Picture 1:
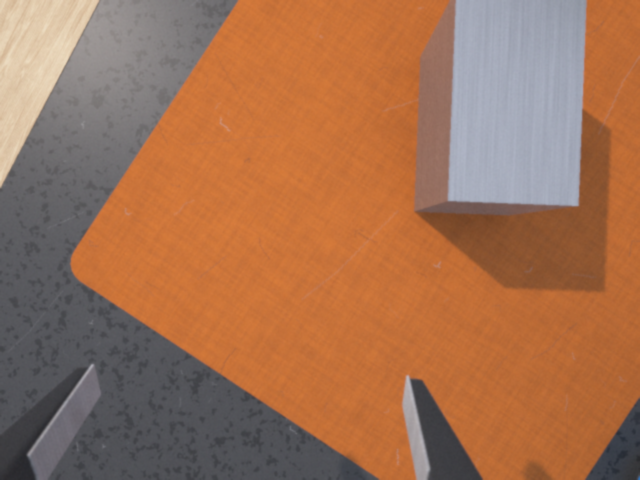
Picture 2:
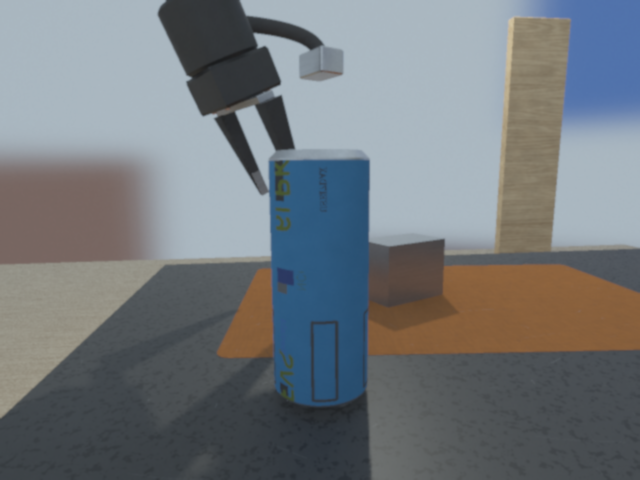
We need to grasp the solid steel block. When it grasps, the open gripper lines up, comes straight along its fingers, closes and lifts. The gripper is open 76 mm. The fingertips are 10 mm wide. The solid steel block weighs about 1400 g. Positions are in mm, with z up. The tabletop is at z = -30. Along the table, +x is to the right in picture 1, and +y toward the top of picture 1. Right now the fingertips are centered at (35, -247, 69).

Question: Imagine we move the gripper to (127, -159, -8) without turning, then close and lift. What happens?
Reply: It's held firmly, and lifts cleanly.

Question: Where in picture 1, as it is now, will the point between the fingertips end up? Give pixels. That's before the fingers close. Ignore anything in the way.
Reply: (501, 116)

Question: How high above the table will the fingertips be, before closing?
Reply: 22 mm

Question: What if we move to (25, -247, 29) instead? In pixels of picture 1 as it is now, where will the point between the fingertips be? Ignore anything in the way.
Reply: (242, 346)

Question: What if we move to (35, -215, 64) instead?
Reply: (253, 256)

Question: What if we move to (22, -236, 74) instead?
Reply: (192, 347)
